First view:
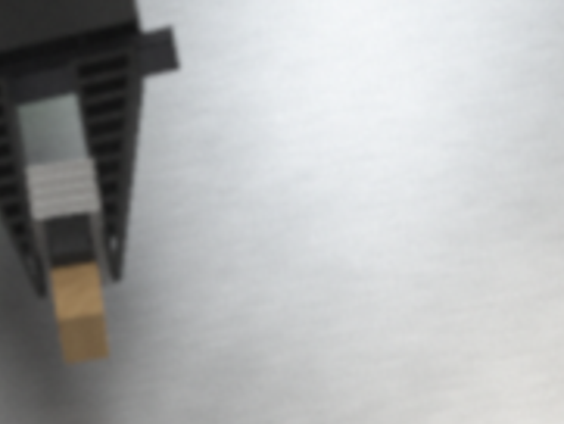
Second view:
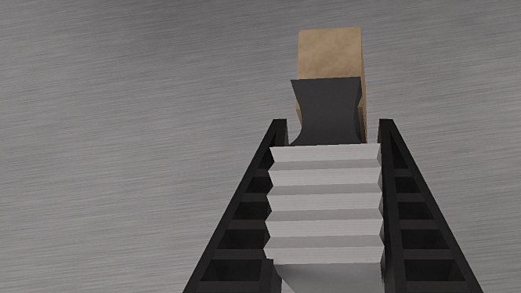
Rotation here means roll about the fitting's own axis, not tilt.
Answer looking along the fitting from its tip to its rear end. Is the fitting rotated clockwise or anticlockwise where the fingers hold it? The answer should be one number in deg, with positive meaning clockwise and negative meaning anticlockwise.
5.6

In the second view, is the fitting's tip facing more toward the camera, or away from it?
Away

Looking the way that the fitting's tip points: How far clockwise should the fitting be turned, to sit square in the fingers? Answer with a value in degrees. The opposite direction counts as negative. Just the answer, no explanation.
5.6
